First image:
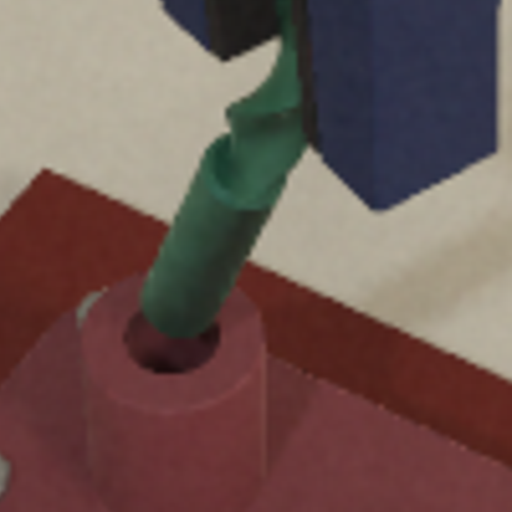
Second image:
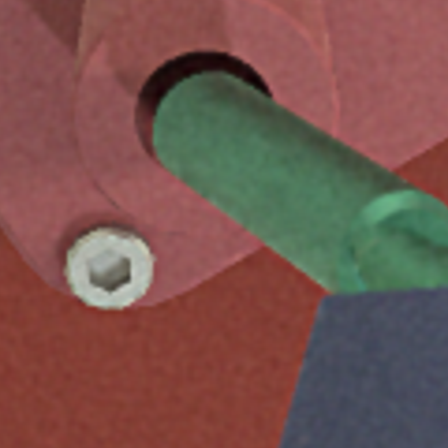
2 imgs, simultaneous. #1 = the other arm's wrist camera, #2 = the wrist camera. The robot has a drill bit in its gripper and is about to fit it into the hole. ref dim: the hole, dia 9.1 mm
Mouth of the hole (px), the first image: (172, 336)
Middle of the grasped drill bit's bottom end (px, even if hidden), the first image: (178, 304)
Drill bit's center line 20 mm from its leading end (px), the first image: (221, 217)
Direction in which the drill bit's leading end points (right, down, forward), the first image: [-0.25, 0.39, 0.89]
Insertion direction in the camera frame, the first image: [-0.02, 0.64, 0.77]
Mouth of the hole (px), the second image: (205, 116)
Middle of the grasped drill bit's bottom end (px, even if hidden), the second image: (204, 125)
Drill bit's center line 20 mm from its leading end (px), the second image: (328, 209)
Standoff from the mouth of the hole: 4 mm
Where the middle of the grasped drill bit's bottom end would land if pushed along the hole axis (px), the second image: (204, 104)
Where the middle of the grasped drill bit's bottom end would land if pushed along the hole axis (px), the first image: (179, 332)
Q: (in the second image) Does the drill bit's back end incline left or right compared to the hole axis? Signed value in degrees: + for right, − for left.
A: +20.2
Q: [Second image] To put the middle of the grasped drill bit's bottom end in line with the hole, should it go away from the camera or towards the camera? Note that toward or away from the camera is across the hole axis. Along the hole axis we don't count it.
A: Away
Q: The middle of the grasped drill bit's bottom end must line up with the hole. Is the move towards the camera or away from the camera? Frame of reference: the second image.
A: Away
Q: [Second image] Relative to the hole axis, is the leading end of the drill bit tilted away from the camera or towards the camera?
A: Away
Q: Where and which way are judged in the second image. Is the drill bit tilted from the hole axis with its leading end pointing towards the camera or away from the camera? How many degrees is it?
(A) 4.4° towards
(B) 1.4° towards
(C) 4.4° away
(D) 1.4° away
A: C
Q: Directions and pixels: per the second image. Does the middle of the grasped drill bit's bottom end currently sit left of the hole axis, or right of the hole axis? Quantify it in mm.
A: 0 mm
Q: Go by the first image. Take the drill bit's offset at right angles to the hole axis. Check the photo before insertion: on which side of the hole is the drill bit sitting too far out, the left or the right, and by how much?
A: The right, 1 mm
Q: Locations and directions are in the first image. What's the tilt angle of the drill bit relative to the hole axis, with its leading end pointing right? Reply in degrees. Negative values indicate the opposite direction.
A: -11.8
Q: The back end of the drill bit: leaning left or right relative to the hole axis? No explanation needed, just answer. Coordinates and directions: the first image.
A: Right
